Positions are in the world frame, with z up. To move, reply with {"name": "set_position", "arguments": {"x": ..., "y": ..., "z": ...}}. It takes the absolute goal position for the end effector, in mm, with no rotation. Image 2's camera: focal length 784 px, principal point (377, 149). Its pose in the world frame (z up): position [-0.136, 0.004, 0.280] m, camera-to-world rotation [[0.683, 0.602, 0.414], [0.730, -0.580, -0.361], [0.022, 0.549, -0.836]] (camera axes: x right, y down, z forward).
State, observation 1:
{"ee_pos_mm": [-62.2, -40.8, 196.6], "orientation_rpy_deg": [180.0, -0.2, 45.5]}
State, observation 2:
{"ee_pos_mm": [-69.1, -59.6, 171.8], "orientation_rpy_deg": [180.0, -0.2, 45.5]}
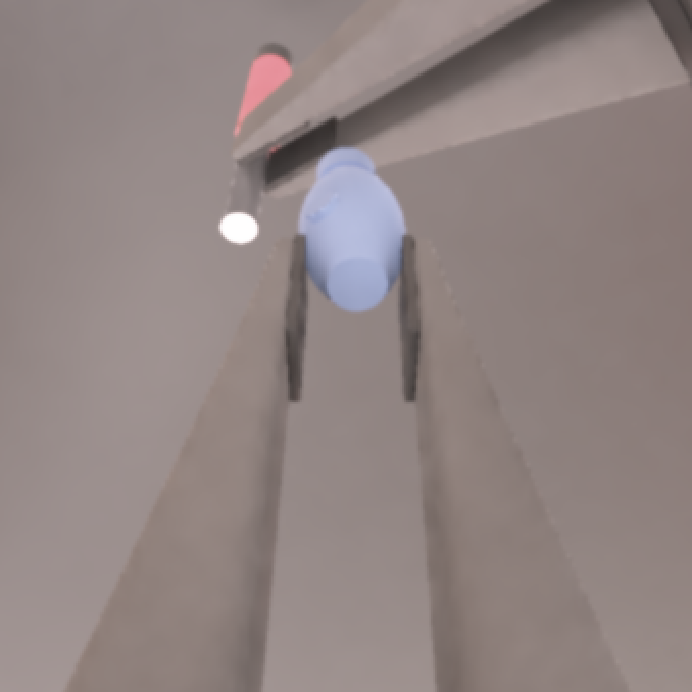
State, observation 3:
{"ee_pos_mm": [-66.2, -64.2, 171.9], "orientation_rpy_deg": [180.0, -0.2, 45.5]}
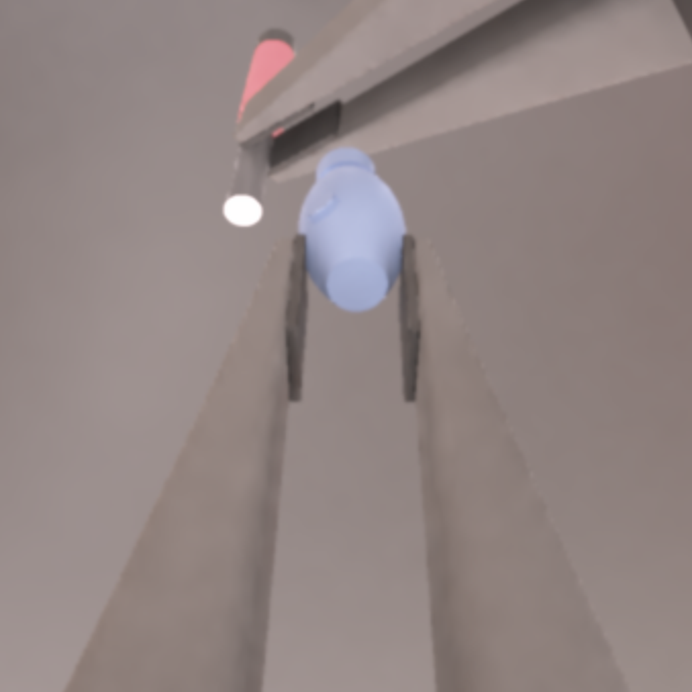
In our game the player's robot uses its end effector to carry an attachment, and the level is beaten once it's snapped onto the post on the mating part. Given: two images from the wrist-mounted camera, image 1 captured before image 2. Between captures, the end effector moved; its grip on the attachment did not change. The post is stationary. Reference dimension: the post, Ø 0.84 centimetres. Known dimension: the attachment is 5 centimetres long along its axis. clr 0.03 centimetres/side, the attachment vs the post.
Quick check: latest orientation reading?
[180.0, -0.2, 45.5]

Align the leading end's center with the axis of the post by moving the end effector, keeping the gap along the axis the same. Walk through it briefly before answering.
Now at [-66.2, -64.2, 171.9]
Move by [-8.7, -25.8, 0.0]
x: -66.2 - 8.7 = -74.9
y: -64.2 - 25.8 = -90.0
z: 171.9 + 0.0 = 171.9
Answer: {"name": "set_position", "arguments": {"x": -74.9, "y": -90.0, "z": 171.9}}
